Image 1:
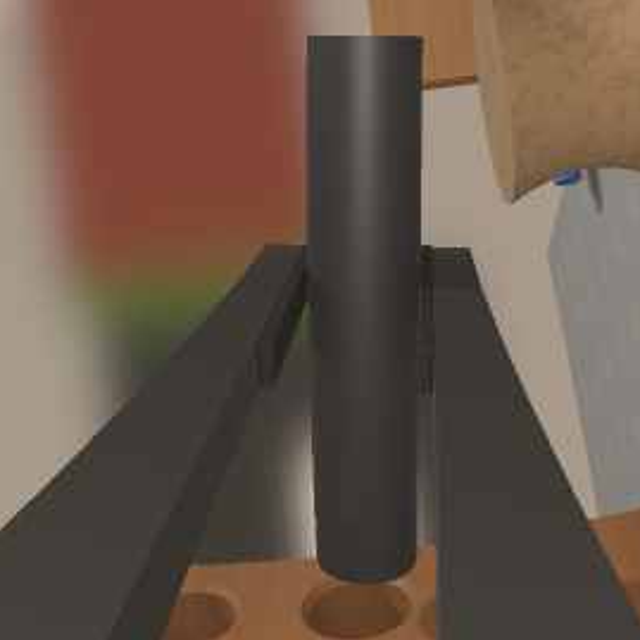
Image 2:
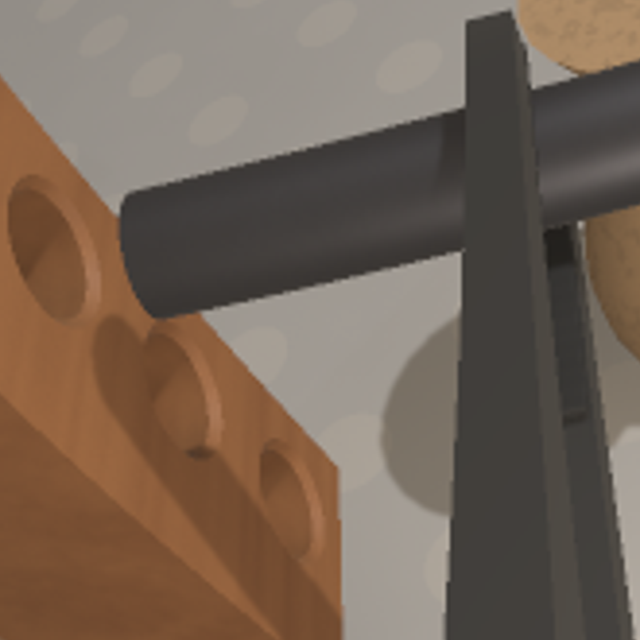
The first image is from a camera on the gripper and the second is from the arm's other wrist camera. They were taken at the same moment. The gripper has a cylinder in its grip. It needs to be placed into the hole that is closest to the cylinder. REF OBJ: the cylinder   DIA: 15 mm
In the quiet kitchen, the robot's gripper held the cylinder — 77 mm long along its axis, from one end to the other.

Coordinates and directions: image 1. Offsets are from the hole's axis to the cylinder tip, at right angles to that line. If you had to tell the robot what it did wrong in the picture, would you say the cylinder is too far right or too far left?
I'd say it's too far right.
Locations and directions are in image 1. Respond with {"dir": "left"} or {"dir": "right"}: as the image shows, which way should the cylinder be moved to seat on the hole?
{"dir": "left"}
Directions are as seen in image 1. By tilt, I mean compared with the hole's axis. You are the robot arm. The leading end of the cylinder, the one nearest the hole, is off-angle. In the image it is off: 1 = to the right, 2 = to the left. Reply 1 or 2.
2
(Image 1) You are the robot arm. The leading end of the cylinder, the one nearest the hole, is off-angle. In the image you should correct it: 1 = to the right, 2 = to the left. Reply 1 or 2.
1
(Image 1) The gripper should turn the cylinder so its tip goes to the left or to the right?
So the tip goes to the right.
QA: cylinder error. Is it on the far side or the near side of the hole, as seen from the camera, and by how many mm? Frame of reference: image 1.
Near side, 3 mm
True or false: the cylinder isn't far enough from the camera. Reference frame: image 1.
True
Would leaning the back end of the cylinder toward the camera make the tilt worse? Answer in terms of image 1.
Yes
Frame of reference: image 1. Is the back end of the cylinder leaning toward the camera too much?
Yes
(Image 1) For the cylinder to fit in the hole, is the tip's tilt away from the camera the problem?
Yes
